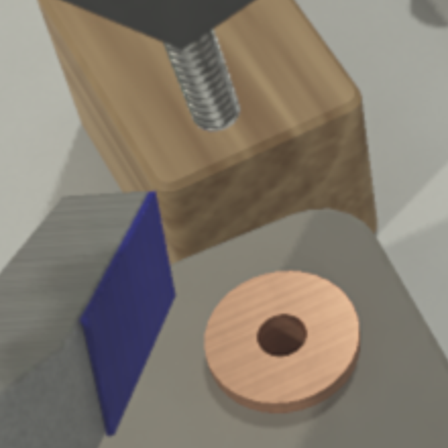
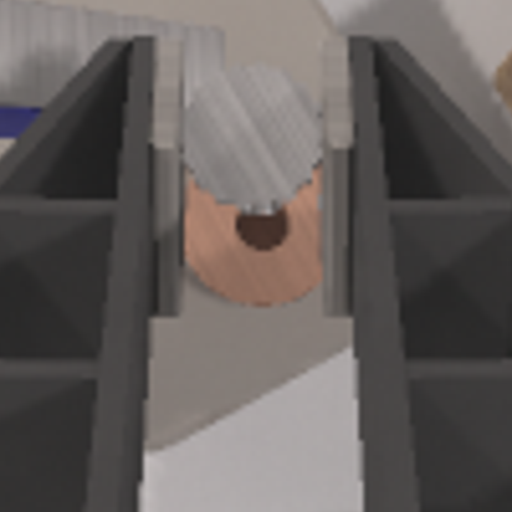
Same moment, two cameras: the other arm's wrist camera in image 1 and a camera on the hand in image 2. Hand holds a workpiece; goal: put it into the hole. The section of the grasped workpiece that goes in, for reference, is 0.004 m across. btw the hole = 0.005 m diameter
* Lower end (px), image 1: (216, 113)
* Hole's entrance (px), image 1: (282, 335)
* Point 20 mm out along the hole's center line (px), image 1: (255, 221)
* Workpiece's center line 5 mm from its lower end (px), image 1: (202, 74)
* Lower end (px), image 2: (261, 191)
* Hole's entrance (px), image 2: (262, 223)
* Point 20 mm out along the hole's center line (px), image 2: (263, 213)
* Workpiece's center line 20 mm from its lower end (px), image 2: (255, 157)
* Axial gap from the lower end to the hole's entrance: 35.6 mm
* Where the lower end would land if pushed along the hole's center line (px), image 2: (260, 213)
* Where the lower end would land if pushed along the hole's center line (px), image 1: (272, 337)

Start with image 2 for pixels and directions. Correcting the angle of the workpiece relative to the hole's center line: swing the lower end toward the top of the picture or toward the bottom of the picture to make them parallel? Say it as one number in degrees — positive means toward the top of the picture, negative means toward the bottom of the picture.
+4

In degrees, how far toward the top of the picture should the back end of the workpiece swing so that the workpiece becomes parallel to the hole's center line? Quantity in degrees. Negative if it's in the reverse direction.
-4

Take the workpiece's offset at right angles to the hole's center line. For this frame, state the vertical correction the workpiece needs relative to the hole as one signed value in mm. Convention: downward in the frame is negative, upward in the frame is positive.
-1.0 mm

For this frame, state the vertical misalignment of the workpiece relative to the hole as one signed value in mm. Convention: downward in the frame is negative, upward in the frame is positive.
+1.0 mm

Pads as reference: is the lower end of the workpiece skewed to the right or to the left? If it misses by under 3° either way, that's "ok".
ok
